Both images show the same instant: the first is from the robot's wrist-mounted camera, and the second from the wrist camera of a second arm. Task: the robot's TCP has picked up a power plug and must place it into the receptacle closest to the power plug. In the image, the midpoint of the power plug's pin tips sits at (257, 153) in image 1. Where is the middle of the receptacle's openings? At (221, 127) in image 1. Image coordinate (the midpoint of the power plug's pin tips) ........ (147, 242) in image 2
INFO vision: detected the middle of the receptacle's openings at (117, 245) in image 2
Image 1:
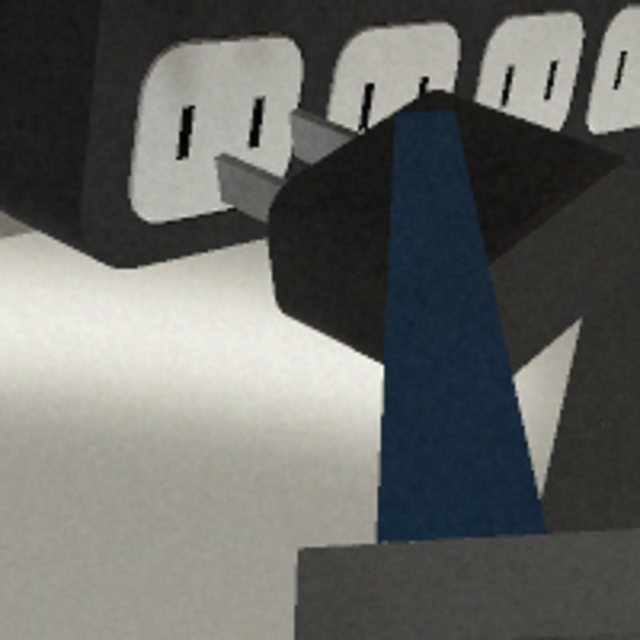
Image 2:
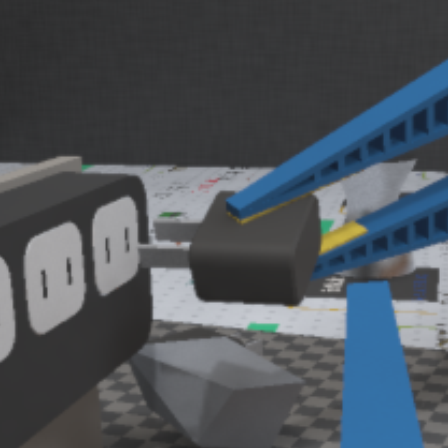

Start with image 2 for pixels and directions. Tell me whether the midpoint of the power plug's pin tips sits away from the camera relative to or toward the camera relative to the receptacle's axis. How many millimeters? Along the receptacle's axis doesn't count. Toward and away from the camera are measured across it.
1 mm away
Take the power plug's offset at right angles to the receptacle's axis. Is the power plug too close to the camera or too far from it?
Too far
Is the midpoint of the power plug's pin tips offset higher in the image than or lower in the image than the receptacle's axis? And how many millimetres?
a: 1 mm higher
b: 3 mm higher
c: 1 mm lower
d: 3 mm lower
a
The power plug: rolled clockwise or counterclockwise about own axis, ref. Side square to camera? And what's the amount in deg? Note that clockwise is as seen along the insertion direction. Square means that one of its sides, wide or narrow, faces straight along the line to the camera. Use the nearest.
34 deg counterclockwise
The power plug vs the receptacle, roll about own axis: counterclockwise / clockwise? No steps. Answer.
counterclockwise
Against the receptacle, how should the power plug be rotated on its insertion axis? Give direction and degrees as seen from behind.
Clockwise 20°
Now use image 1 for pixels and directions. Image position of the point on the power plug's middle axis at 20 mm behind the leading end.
(380, 206)
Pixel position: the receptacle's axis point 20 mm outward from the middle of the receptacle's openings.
(340, 175)
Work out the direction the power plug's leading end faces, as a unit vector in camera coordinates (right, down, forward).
[-0.74, -0.34, 0.58]
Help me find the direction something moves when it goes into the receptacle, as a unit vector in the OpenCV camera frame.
[-0.75, -0.33, 0.57]
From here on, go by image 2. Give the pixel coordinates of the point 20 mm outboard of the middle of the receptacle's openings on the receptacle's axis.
(188, 249)
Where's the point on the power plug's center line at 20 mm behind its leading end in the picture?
(218, 245)
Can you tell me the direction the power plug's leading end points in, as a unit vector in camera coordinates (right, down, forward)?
[-0.98, -0.06, 0.21]
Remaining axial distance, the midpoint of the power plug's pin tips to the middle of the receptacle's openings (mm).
8 mm
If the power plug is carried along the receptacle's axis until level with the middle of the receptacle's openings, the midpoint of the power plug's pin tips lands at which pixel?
(119, 240)
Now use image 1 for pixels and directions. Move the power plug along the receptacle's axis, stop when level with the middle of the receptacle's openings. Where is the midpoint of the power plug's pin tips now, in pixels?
(212, 135)
